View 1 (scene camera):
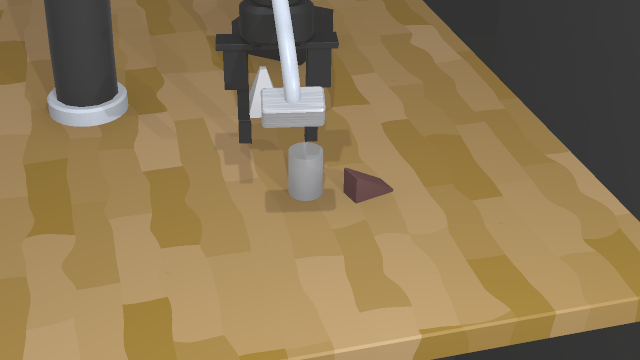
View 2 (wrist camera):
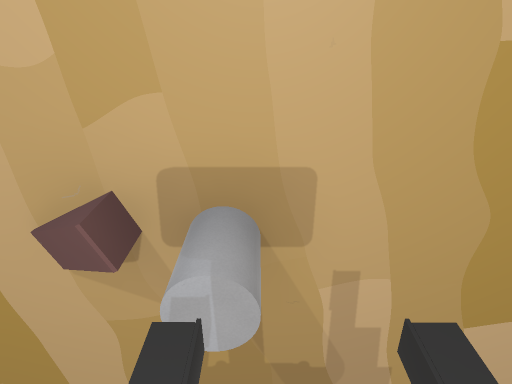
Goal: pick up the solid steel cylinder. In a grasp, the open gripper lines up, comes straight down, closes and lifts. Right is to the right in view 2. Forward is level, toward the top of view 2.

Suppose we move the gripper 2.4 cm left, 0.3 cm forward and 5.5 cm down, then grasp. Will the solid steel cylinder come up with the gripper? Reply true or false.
false

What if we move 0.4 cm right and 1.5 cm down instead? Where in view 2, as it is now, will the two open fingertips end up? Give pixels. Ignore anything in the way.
(224, 293) and (393, 293)

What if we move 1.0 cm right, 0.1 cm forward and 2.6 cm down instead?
(246, 268) and (402, 267)

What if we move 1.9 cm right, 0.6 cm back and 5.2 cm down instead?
(271, 242) and (396, 241)

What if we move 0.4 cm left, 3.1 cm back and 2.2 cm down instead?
(207, 347) and (348, 348)
